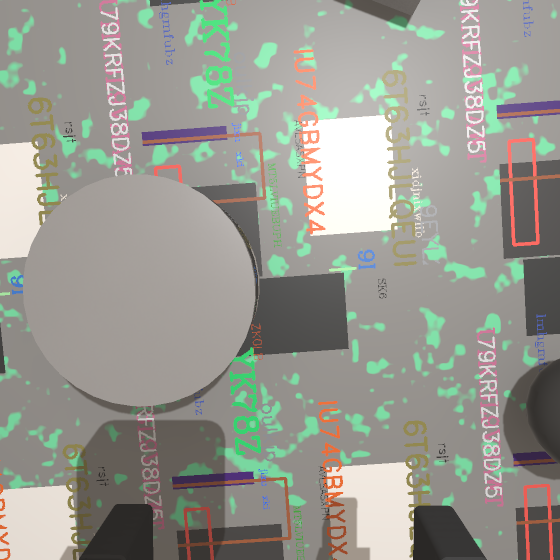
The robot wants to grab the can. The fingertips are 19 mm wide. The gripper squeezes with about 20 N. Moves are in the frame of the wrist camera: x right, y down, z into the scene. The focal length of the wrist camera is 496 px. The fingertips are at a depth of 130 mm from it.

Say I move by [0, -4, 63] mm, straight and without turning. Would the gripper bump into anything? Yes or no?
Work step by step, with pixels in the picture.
Path of the gripper's tip: [283, 544] to [283, 449]
Height above the table: 89 mm to 26 mm
Nothing is in the way.
Answer: No
